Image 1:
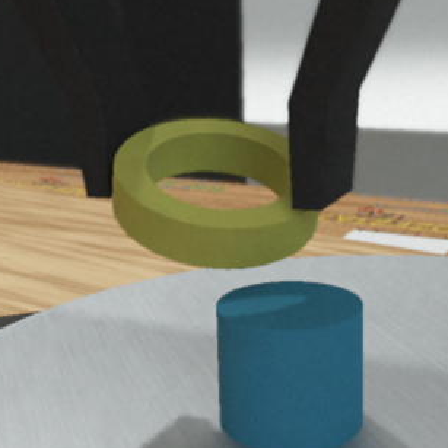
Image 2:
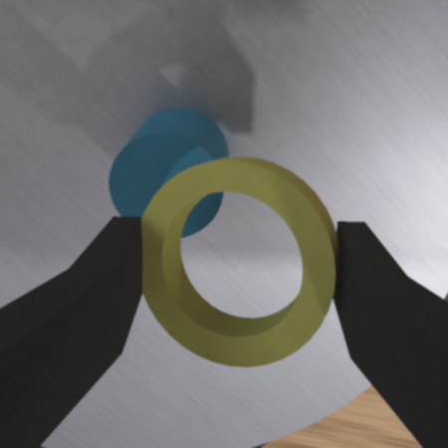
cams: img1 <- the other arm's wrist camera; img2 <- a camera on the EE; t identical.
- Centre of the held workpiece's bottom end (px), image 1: (215, 208)
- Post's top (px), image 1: (289, 303)
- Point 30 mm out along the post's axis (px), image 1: (286, 113)
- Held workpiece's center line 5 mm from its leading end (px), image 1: (218, 183)
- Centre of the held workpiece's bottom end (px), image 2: (242, 251)
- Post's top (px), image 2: (166, 188)
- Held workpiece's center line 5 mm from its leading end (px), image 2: (234, 259)
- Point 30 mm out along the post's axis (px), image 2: (128, 274)
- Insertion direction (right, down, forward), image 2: [0.03, -0.33, 0.94]
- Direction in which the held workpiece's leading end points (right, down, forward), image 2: [0.29, -0.07, 0.95]
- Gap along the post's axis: 12.6 mm
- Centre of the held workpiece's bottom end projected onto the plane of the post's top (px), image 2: (244, 218)
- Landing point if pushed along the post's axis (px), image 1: (217, 280)
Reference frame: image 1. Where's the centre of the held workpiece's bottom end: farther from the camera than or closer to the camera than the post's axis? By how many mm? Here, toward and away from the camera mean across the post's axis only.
Farther, 12.5 mm
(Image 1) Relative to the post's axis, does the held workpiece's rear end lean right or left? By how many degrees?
Right, 8°
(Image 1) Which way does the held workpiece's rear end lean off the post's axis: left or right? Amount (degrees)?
Right, 8°
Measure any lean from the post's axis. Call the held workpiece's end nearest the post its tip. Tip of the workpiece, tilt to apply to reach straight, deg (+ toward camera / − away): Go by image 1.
20°
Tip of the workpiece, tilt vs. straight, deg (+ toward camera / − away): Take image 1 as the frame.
-20°
